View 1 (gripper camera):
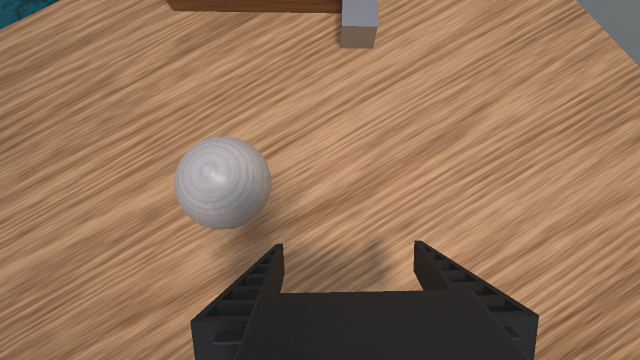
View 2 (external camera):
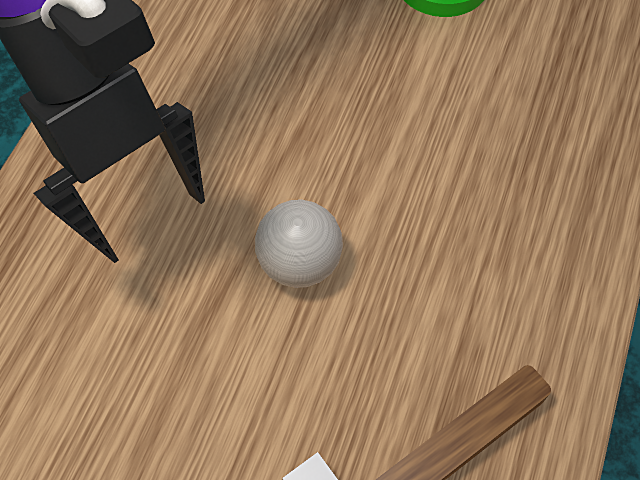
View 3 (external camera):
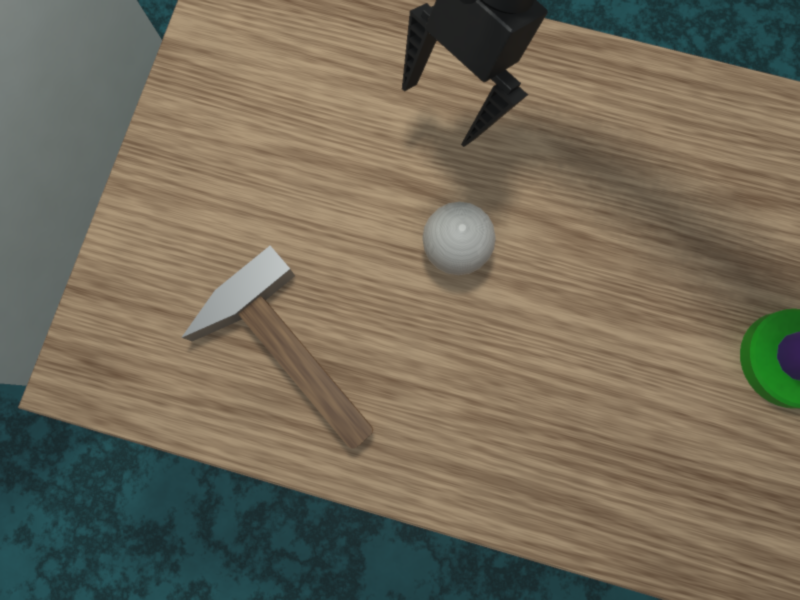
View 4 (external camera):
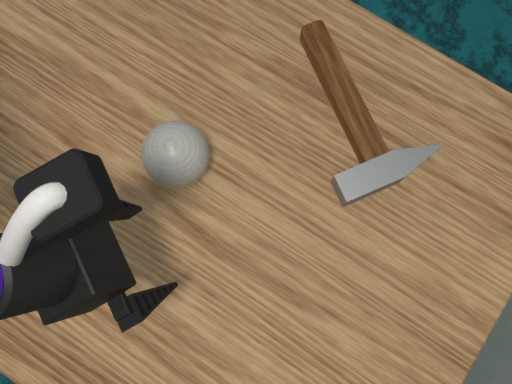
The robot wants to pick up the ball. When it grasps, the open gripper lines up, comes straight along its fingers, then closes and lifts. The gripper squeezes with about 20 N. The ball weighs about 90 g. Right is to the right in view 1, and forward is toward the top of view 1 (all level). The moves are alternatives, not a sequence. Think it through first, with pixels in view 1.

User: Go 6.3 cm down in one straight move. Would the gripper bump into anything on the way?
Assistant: Path of the gripper's tip: (348, 257) to (343, 257)
Height above the table: 8.2 cm to 1.9 cm
Nothing is in the way.
Answer: No

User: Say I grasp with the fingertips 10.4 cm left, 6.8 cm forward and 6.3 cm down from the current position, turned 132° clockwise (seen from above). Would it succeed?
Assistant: Open fingertips: (173, 199) and (236, 134)
Their height above the table: 1.9 cm
Way in: clear.
The fingers overlap it by 2.7 cm from their tips.
They meet a corner or a slope.
That's too steep for friction to hold.
Answer: No
